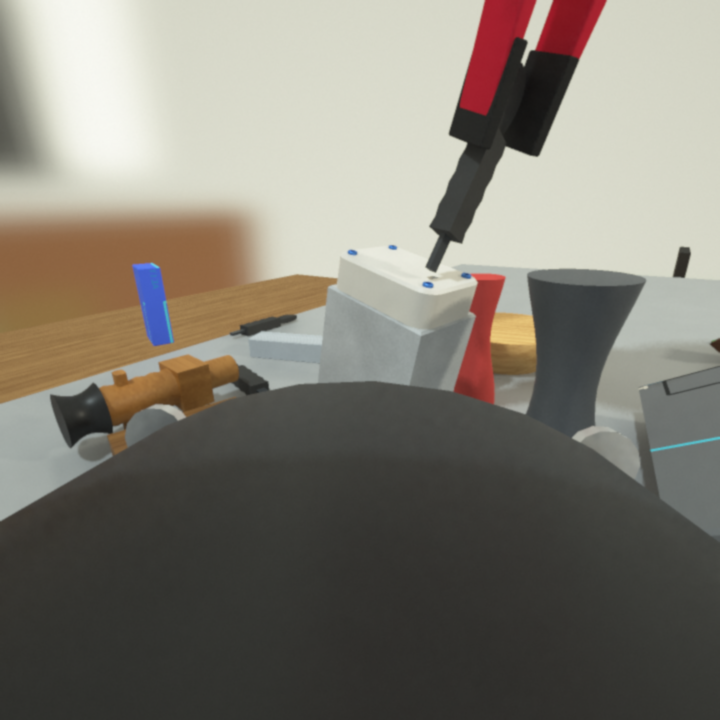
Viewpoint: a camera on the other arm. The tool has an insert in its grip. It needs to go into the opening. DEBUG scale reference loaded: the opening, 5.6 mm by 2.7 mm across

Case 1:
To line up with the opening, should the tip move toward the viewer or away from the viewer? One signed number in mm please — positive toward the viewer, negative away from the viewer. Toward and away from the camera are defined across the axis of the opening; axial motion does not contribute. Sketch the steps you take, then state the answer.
Tip at (430, 270), opening at (432, 277)
Gap along the axis ≈ 4.0 mm
Pushed straight in, it lands at (427, 280)
Its miss has a component of 3.7 px toward the viewer
Scale that way ≈ 0.8 px/mm
Offset = 3.7 / 0.8 = 4.6 mm
Final answer: -4.6
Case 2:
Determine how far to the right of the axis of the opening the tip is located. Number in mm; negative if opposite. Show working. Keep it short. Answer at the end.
Tip at (430, 270), opening at (432, 277)
Gap along the axis ≈ 4.0 mm
Pushed straight in, it lands at (427, 280)
Its miss has a component of 3.8 px to the left
Scale that way ≈ 2.7 px/mm
Offset = 3.8 / 2.7 = 1.4 mm
Final answer: -1.4
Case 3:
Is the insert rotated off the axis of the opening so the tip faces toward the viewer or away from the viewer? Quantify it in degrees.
toward, 25°
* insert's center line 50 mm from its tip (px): (490, 136)
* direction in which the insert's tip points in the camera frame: [-0.40, 0.91, 0.11]
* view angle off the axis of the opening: 73°
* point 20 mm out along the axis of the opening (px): (444, 223)
